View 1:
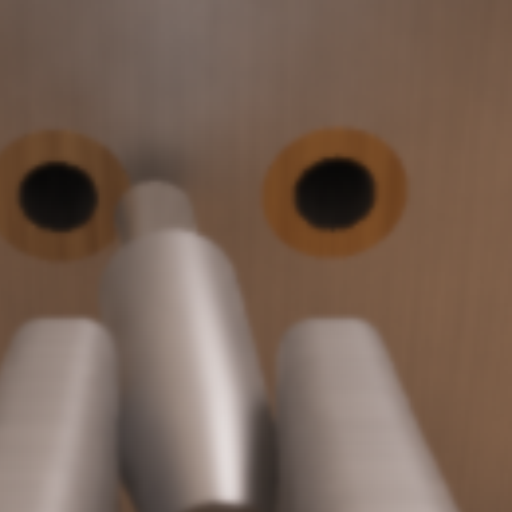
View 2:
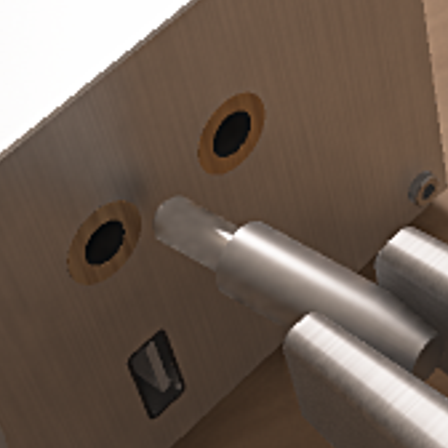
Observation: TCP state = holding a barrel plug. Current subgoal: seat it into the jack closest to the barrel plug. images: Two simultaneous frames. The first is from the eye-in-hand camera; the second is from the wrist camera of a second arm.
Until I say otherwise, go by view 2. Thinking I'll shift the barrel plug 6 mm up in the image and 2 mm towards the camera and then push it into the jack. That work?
Not yet. That move goes the wrong way. Swing the barrel plug's tail end 5° down in the image, pivoting on its tip. Move the barrel plug 6 mm down in the image and 2 mm towards the camera. Then slide it straight in.
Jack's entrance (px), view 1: (58, 197)
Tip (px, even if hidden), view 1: (152, 211)
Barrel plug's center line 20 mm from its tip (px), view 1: (182, 369)
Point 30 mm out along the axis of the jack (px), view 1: (28, 452)
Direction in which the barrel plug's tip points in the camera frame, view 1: [-0.11, -0.54, 0.83]
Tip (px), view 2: (165, 215)
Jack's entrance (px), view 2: (104, 242)
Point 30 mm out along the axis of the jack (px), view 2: (304, 383)
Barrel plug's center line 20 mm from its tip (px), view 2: (308, 294)
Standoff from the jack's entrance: 3 mm
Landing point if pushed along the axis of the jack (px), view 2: (149, 204)
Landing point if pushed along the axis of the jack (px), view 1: (152, 194)
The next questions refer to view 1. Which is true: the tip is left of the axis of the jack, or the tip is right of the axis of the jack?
Right
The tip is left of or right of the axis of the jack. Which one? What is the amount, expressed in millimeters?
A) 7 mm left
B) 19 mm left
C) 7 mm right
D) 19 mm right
C
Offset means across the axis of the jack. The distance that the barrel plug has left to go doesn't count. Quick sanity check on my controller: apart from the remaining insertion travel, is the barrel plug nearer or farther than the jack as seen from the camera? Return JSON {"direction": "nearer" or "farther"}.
{"direction": "nearer"}
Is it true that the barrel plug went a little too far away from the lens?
No
